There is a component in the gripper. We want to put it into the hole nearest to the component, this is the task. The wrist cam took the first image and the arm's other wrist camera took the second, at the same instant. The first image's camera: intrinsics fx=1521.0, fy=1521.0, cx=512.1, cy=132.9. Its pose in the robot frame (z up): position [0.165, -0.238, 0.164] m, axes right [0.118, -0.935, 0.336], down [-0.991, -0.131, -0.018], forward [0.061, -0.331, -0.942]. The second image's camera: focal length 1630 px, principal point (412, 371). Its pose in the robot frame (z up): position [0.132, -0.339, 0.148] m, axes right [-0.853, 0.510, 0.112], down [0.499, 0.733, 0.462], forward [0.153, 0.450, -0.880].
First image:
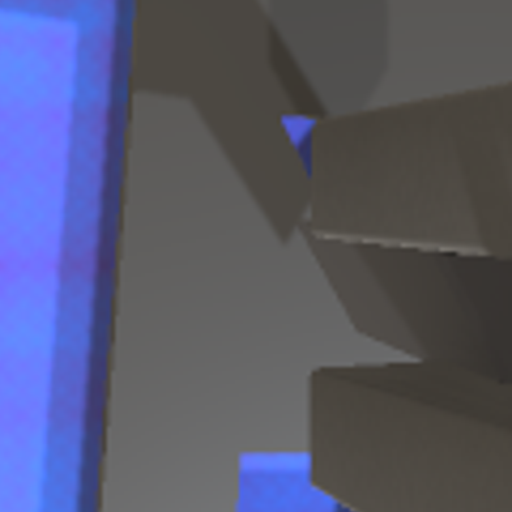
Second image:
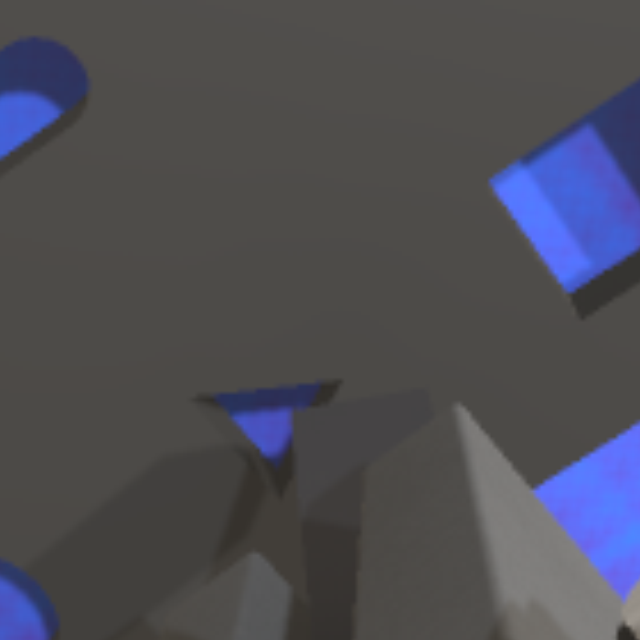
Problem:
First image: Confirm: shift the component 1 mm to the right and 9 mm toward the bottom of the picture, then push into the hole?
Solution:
Not yet. That move goes the wrong way. Twist the component 3.6 degrees clockwise, as seen from its back end. Shift the component 1 mm to the right and 9 mm toward the top of the picture. Then slide it straight in.
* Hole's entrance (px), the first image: (346, 160)
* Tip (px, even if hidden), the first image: (355, 257)
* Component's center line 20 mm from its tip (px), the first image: (413, 271)
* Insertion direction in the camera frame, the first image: [-0.34, 0.02, 0.94]
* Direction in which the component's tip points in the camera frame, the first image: [-0.34, 0.02, 0.94]
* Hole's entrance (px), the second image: (270, 427)
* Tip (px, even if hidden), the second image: (363, 429)
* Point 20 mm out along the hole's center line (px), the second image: (279, 544)
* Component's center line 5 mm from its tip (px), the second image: (368, 458)
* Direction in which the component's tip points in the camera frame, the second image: [-0.11, -0.46, 0.88]
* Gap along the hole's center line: 9 mm
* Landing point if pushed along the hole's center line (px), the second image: (355, 379)
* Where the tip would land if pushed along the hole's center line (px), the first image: (333, 251)
